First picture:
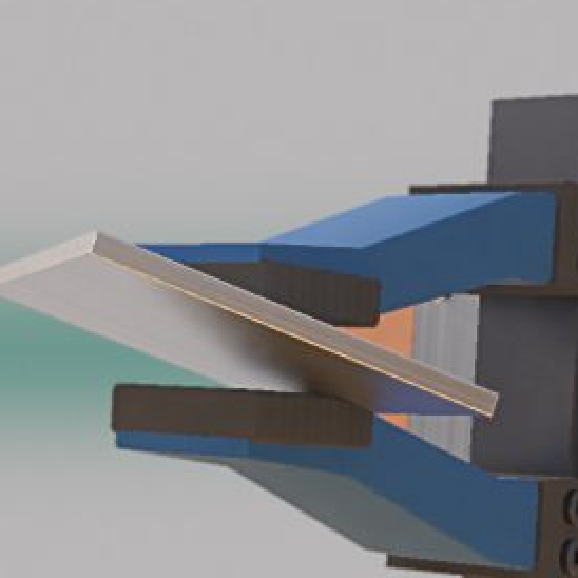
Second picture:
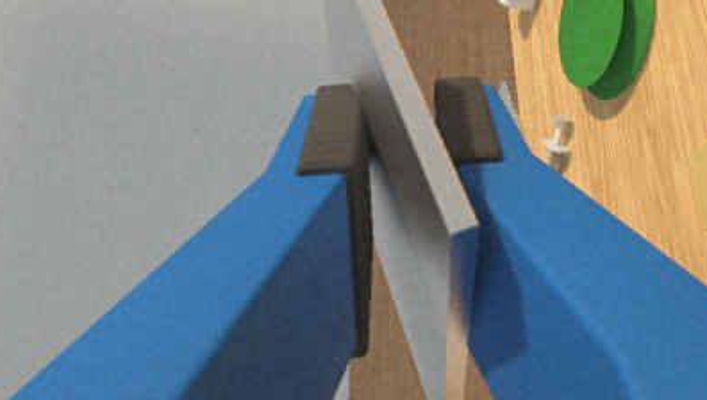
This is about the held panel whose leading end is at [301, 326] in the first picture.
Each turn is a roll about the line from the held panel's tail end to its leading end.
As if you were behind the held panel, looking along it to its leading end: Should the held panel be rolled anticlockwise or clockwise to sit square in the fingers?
Clockwise
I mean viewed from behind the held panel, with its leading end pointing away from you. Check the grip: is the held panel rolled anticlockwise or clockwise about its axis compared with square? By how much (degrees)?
Anticlockwise, 17°
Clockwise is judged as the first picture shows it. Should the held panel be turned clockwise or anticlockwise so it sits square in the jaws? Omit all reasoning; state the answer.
Anticlockwise
